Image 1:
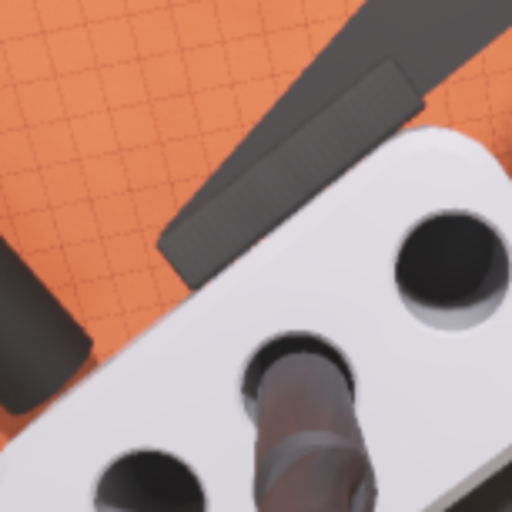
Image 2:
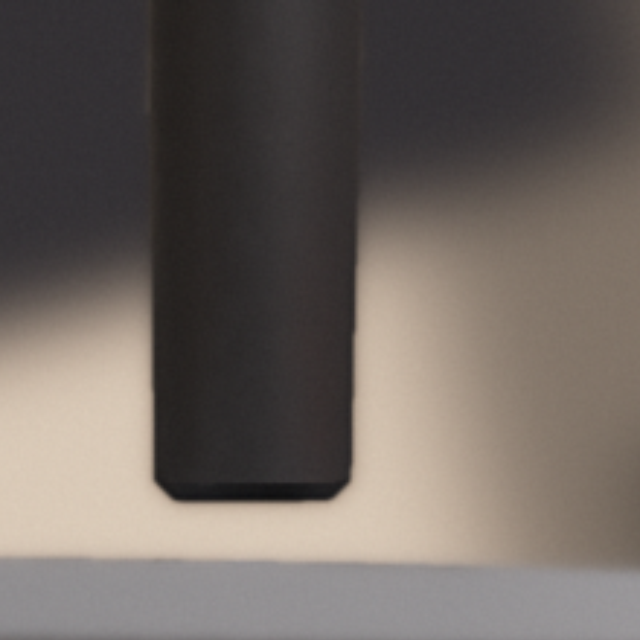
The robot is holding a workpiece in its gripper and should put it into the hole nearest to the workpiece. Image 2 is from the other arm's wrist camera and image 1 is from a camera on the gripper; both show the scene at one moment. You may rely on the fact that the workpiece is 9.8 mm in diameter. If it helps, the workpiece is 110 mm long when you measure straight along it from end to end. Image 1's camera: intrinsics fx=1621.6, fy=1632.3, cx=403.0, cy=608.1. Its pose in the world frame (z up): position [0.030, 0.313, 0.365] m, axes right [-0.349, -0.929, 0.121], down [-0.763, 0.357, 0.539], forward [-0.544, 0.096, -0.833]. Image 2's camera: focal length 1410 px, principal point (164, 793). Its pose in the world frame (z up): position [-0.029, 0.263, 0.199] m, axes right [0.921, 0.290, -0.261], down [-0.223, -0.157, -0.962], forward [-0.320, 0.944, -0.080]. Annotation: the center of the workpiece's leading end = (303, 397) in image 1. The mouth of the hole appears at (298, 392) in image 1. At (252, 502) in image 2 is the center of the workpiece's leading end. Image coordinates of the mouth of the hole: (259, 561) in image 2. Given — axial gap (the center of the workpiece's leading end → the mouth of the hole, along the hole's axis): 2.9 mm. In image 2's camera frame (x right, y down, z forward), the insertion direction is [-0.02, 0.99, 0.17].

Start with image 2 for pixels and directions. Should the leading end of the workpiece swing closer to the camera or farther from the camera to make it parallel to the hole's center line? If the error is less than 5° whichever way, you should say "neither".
neither

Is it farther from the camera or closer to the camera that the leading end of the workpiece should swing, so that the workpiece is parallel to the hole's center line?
Closer

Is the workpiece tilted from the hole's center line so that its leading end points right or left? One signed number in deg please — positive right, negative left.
1

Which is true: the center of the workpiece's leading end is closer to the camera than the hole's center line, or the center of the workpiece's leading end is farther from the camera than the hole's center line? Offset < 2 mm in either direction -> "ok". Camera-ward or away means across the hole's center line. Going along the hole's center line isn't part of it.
ok
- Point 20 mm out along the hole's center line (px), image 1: (288, 428)
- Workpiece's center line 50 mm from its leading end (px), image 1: (315, 496)
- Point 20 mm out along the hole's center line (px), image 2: (270, 131)
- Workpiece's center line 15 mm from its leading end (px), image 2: (254, 172)
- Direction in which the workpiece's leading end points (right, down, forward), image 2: [0.01, 0.97, 0.23]
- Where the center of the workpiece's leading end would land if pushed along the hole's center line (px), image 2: (250, 561)
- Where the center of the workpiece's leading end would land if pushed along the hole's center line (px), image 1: (304, 393)

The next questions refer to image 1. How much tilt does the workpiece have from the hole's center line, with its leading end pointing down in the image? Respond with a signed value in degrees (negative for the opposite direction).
1
